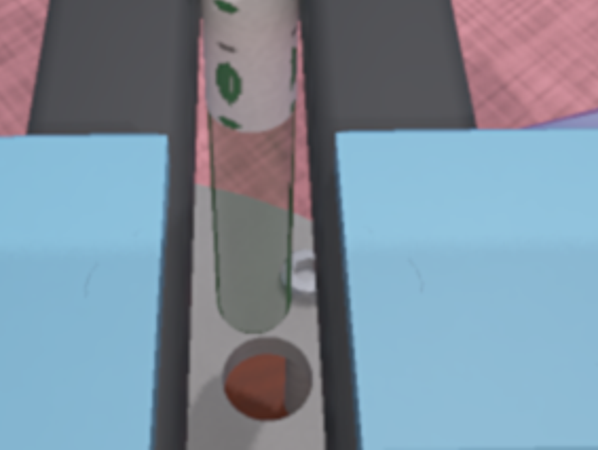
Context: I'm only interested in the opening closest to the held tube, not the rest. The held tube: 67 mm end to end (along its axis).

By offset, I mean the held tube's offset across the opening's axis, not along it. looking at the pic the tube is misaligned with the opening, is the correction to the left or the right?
to the right

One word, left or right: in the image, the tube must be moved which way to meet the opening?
right

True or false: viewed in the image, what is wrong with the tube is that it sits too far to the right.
False

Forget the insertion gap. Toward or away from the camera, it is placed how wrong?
Too far away from the camera

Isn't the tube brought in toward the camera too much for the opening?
No

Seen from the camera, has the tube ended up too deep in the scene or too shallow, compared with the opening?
Too deep
